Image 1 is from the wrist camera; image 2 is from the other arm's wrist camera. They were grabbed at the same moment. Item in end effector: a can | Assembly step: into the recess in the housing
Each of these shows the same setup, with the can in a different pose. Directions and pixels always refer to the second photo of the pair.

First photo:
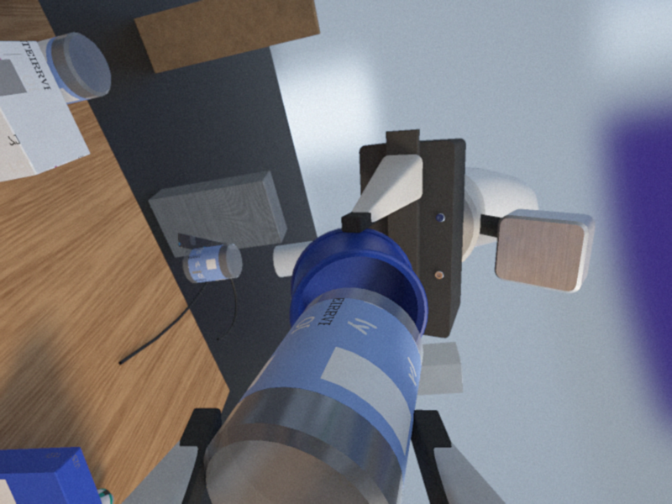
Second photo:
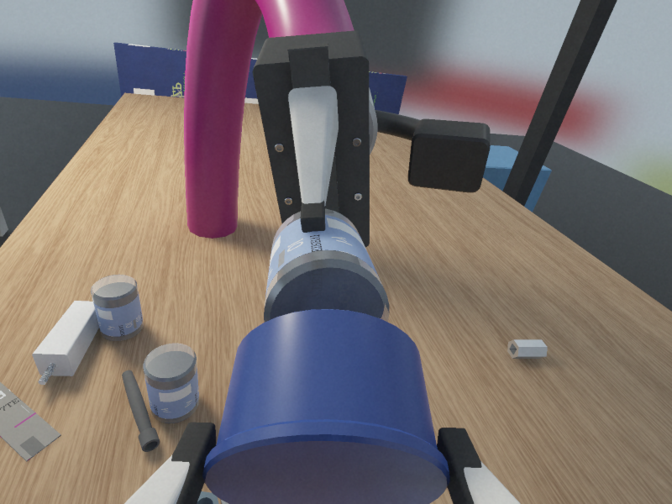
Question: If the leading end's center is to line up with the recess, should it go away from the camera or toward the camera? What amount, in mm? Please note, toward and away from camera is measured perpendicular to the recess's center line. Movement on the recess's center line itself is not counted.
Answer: 1.6 mm toward

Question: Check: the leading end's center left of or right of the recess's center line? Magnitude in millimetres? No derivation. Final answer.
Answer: 0.2 mm left

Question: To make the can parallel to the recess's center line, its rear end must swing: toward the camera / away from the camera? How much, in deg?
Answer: 20° toward

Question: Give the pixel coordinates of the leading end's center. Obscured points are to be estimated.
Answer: (327, 319)

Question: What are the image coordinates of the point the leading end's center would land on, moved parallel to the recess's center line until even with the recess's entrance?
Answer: (327, 369)

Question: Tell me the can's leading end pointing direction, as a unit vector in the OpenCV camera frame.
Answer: [0.09, 0.39, -0.92]

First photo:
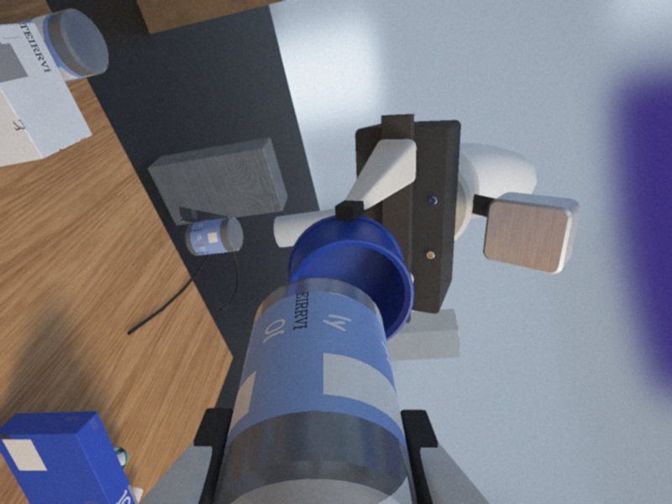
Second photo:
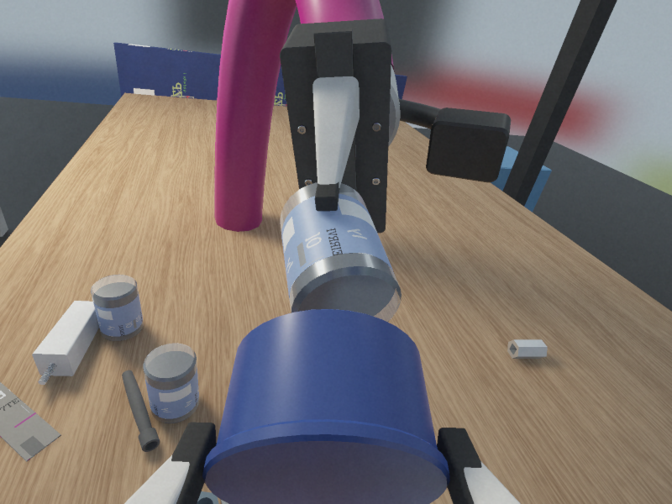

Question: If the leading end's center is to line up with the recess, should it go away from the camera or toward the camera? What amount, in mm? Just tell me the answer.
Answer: 12.4 mm toward

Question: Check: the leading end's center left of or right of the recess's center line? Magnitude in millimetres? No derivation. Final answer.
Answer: 6.6 mm right

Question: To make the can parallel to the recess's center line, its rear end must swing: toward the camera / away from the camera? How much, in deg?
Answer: 1° toward

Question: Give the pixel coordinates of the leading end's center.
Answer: (348, 311)

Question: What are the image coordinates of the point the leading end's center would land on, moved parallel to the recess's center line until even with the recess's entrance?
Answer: (350, 388)

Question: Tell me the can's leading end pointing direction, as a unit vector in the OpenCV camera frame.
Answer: [0.17, 0.65, -0.74]

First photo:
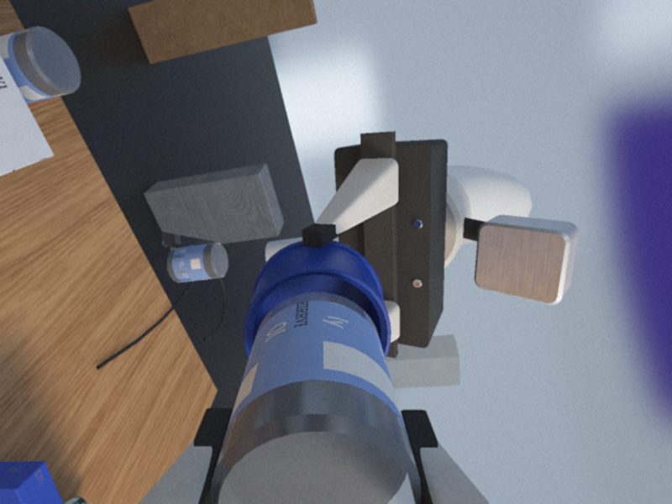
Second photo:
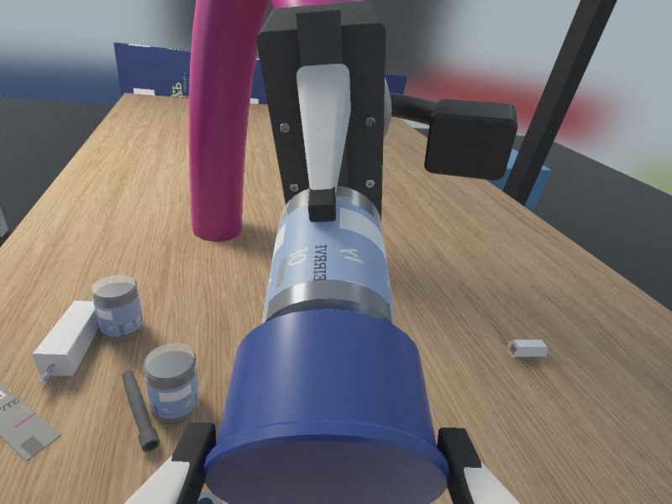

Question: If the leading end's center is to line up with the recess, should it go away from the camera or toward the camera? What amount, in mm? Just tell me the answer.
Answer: 0.0 mm

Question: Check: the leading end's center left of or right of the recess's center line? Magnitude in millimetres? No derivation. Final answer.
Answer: 0.0 mm

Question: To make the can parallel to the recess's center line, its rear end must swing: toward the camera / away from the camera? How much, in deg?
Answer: 0°

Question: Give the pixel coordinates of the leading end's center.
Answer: (328, 349)

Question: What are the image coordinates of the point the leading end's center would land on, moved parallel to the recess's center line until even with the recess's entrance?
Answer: (327, 366)

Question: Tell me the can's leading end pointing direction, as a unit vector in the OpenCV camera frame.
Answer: [-0.01, 0.67, -0.74]

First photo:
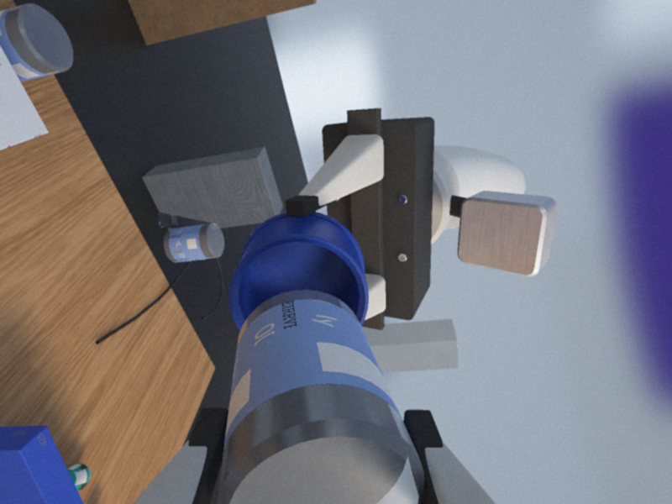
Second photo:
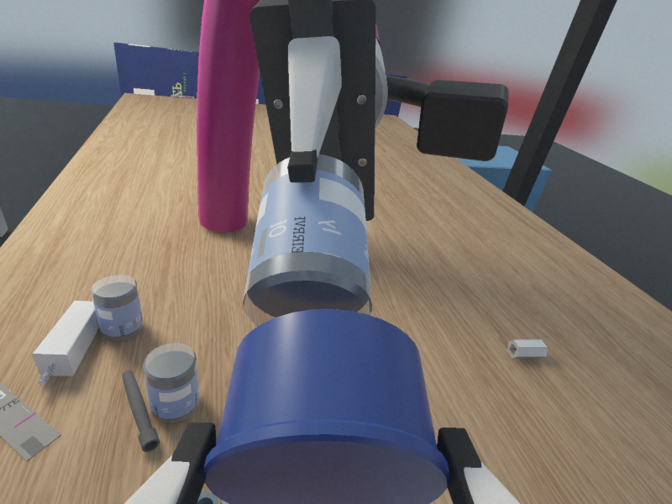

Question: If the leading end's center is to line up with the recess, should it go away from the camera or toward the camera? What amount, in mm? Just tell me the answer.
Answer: 0.7 mm away

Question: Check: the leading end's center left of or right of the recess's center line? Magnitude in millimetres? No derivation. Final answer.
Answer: 6.6 mm left

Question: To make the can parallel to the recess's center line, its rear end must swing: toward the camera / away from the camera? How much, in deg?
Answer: 7° away

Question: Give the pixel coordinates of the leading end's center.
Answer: (307, 315)

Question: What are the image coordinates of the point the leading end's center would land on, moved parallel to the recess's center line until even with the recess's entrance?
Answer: (304, 364)

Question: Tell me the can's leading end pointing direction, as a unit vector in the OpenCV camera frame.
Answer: [-0.01, 0.76, -0.65]

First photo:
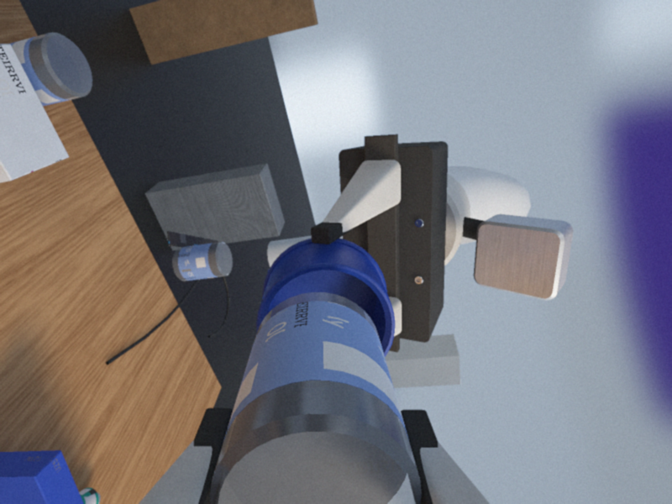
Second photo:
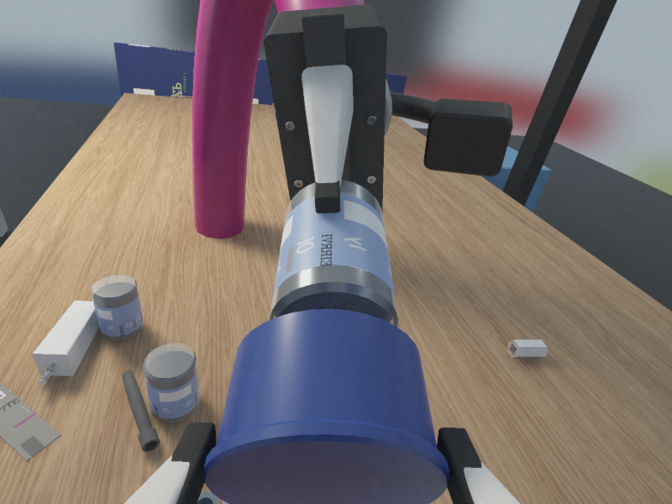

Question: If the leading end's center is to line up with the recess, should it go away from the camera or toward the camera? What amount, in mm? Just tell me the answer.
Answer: 3.0 mm toward

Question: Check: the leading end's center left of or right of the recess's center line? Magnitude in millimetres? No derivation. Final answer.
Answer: 1.6 mm right

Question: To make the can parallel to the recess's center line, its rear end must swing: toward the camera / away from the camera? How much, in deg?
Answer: 0°

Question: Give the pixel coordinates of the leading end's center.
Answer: (333, 330)

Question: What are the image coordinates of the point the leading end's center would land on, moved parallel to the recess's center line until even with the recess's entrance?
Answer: (333, 372)

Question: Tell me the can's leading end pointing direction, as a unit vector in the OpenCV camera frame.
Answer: [-0.01, 0.67, -0.74]
